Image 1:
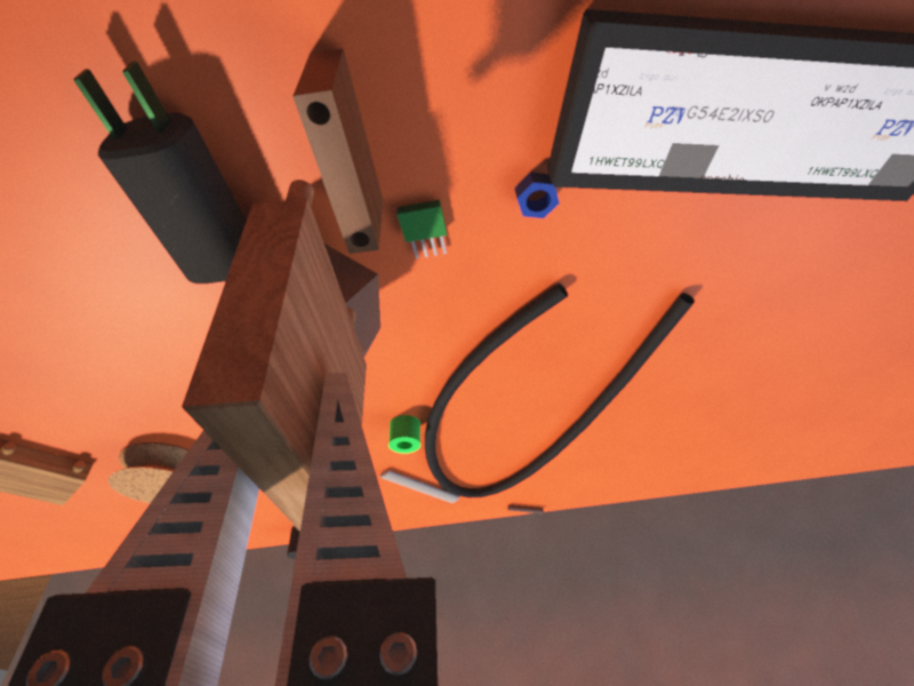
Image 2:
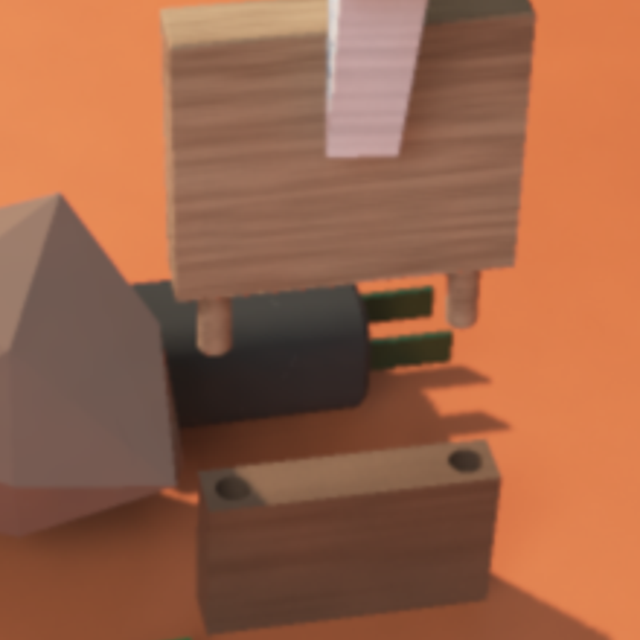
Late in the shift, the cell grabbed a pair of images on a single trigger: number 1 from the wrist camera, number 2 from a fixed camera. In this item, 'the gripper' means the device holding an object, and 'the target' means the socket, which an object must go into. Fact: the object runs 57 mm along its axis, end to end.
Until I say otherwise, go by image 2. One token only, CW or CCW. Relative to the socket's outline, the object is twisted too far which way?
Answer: CW

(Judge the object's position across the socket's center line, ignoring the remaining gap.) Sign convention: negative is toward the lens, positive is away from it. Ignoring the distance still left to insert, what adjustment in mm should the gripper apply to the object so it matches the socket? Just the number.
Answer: -1

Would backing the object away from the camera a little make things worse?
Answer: Yes

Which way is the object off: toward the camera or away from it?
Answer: Away from the camera, 1 mm.

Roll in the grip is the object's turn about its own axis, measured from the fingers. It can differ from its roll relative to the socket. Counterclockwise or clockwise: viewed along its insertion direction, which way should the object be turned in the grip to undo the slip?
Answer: It should be turned clockwise in the grip.

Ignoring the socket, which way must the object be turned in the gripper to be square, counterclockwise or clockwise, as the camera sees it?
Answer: It must be turned clockwise in the gripper.

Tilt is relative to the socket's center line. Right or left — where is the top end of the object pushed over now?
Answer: It is pushed over to the left.

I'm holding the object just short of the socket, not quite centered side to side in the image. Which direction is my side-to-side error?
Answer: Leftward.

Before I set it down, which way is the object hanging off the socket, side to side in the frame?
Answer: Left

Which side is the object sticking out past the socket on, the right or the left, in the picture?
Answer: left
